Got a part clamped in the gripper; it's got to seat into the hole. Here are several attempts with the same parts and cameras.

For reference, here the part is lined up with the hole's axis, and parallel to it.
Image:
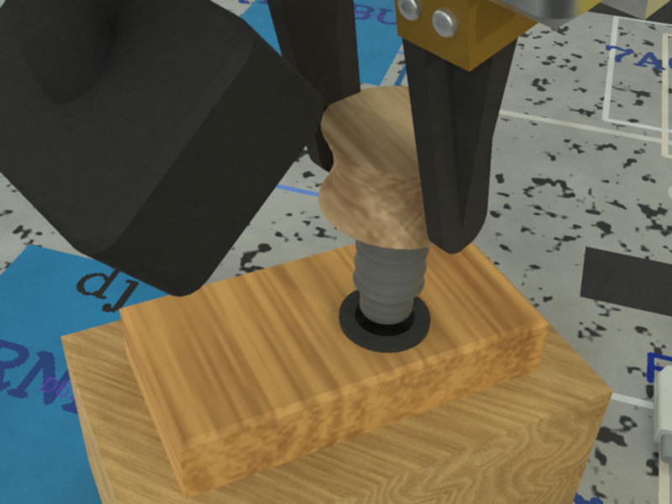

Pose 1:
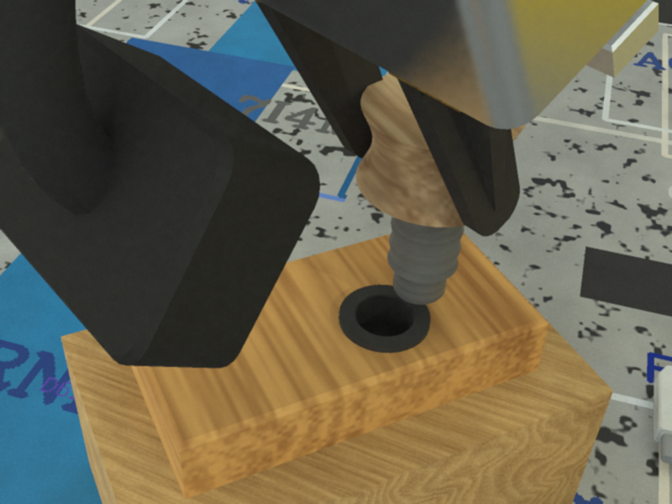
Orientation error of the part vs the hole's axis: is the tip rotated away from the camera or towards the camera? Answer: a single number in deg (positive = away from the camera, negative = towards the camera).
0

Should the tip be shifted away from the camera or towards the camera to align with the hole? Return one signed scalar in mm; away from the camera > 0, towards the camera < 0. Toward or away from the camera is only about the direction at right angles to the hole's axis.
-6.6

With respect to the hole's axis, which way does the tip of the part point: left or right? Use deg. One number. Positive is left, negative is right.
0
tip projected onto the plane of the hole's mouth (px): (416, 302)

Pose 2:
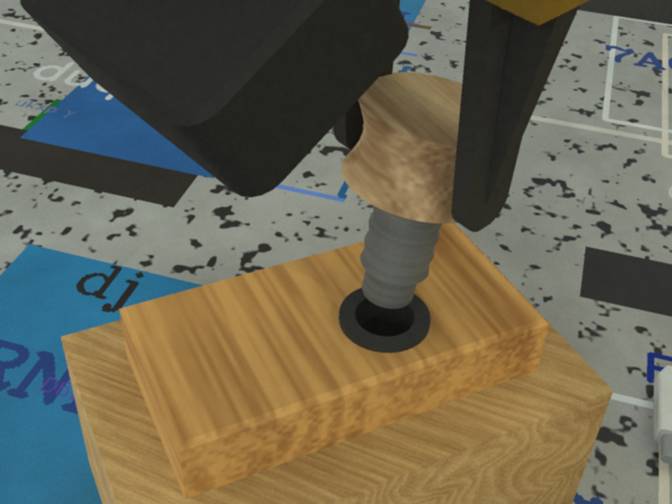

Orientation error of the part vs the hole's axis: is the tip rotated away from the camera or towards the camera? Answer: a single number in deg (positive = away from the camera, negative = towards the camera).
-6

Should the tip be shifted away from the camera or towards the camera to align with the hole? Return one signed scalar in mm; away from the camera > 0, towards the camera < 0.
-4.7

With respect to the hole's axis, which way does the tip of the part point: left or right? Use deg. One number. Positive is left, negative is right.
7
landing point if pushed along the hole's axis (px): (385, 303)
